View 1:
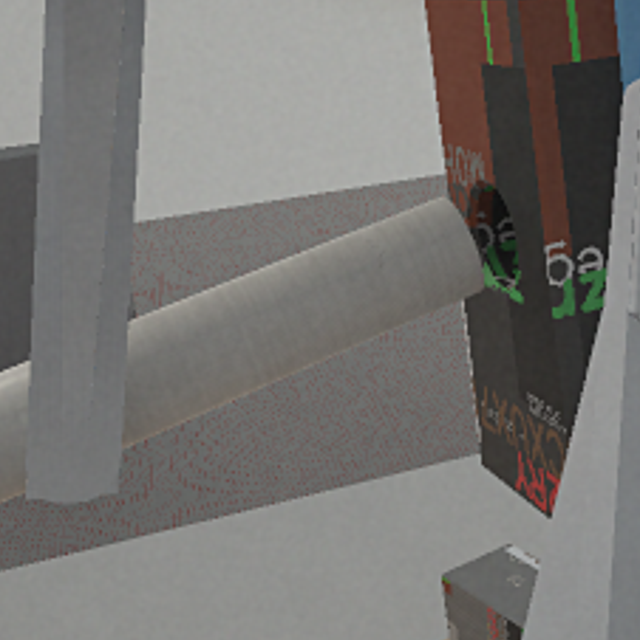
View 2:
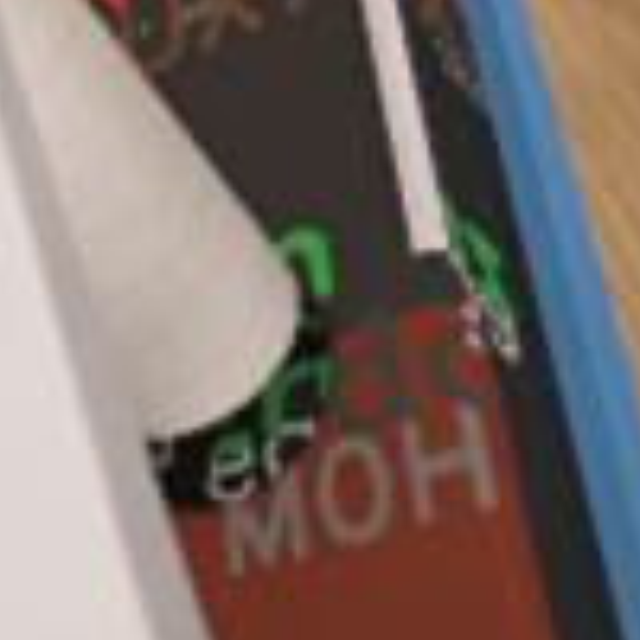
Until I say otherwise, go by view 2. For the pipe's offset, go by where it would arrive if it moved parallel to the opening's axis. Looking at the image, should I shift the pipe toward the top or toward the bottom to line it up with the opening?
Shift it toward the bottom of the image.
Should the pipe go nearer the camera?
No
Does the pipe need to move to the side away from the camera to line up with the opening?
Yes
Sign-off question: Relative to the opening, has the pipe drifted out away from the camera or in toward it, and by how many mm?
In toward the camera, 1 mm
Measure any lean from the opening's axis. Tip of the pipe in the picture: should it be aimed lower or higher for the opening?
higher
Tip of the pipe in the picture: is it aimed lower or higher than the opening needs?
lower
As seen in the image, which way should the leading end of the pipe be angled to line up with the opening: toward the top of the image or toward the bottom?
top
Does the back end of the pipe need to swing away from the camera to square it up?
No
